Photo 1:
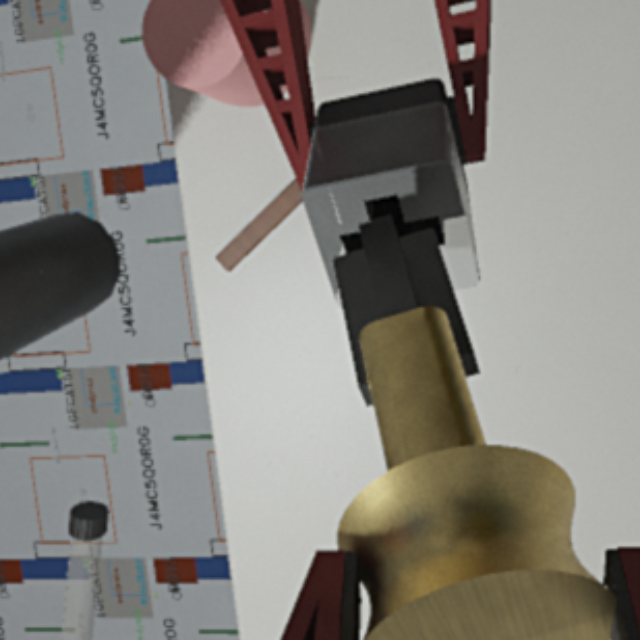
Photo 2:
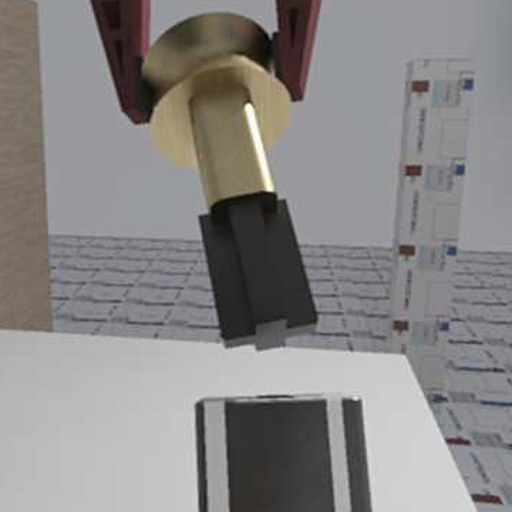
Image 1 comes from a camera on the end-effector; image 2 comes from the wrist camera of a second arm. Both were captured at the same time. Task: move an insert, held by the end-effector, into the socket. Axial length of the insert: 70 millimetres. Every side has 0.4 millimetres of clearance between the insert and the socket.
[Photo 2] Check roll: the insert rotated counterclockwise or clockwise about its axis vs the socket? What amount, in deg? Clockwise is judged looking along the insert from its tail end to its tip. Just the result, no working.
Counterclockwise, 0.6°
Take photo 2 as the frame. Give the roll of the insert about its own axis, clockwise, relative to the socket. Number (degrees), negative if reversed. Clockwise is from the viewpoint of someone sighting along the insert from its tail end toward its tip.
-0.6
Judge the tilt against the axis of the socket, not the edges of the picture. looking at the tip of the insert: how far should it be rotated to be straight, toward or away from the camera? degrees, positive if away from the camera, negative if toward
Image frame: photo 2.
+13.5°
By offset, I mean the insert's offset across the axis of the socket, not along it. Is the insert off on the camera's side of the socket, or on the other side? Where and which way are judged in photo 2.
the camera's side
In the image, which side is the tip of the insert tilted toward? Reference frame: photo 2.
Right
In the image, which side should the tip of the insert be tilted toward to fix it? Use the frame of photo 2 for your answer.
Left
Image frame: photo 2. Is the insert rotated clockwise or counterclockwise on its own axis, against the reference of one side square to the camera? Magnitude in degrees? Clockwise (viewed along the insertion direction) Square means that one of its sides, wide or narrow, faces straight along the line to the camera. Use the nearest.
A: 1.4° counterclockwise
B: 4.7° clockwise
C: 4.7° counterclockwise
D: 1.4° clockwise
C
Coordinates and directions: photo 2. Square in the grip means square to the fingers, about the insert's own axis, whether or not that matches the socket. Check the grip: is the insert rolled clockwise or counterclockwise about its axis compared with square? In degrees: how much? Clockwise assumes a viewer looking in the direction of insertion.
Counterclockwise, 9.8°
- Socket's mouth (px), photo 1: [392, 239]
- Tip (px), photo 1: [386, 253]
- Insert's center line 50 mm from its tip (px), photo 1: [451, 501]
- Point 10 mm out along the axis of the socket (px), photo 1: [392, 269]
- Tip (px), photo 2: [270, 336]
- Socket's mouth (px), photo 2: [273, 396]
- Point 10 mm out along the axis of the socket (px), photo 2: [270, 347]
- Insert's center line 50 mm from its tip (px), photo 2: [224, 136]
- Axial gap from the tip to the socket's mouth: 11.8 mm
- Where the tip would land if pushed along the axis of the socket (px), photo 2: [274, 397]
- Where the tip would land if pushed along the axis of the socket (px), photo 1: [386, 218]
